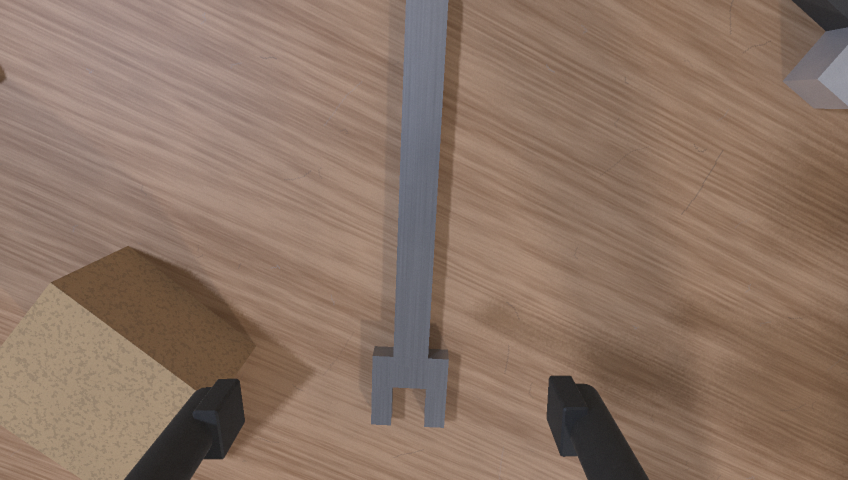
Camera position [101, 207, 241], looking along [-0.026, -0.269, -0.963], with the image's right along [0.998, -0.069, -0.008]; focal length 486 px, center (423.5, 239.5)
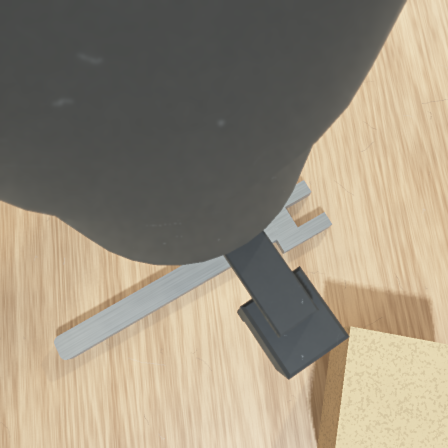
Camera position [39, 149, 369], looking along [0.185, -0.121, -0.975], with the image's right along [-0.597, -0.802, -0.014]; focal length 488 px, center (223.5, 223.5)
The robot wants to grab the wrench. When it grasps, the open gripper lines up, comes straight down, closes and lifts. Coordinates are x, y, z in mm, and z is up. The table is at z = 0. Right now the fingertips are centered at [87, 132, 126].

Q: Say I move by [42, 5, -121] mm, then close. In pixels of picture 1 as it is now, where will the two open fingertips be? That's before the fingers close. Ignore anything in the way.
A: [411, 246] and [573, 244]

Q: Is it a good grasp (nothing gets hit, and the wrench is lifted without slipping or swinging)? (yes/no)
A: no

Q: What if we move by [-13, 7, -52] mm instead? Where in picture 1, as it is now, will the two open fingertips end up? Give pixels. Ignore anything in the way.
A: [258, 302] and [479, 299]

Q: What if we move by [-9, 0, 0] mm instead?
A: [210, 402] and [513, 399]
